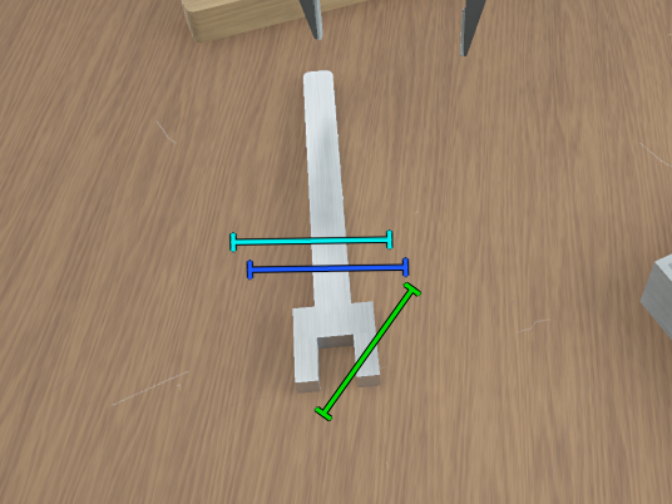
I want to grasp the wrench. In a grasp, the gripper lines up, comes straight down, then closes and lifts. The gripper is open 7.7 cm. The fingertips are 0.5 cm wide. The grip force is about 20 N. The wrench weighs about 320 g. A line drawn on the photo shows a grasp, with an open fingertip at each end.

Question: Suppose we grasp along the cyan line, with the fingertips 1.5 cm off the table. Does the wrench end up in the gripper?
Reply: No
